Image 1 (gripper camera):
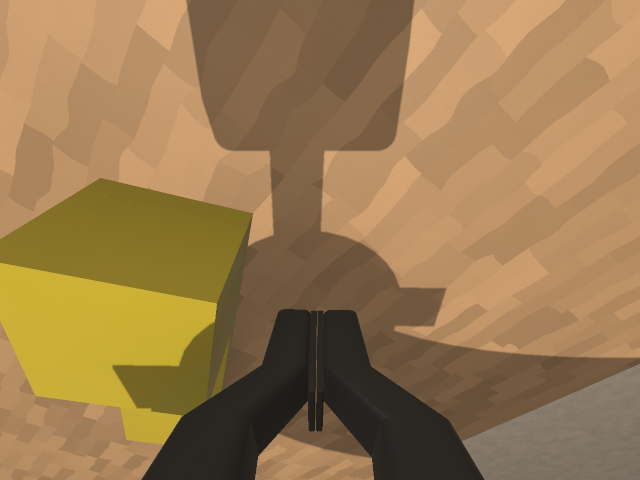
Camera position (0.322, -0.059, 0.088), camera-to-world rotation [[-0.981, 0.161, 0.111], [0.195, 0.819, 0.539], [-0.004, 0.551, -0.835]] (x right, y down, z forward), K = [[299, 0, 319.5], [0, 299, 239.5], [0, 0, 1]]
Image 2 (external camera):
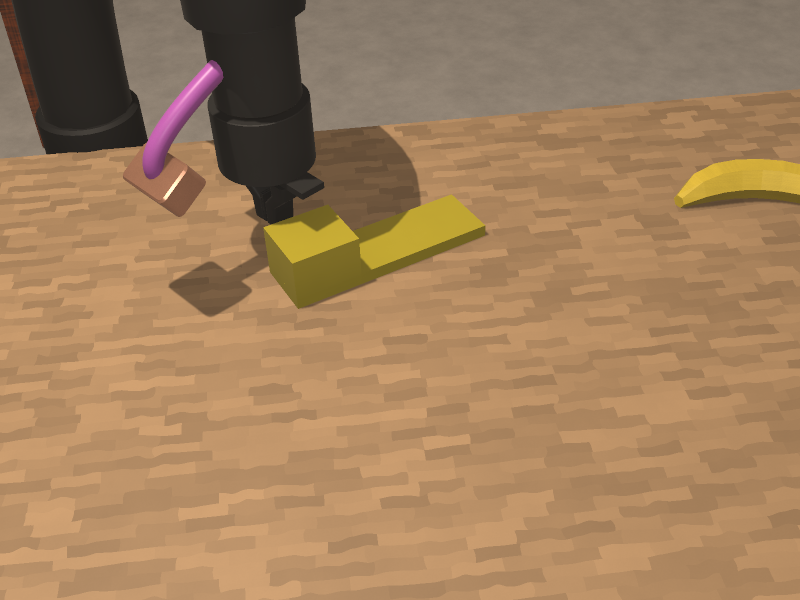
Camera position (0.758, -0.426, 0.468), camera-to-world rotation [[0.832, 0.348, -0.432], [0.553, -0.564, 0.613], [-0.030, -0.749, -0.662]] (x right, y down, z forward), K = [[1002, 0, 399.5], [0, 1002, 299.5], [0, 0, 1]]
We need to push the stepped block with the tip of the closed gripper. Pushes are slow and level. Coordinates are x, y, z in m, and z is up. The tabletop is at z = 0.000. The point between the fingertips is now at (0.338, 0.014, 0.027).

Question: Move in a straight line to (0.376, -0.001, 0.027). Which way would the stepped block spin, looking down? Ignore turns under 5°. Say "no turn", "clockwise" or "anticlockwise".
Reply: anticlockwise

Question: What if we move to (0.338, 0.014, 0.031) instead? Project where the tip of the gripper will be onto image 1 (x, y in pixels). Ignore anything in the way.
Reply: (316, 342)
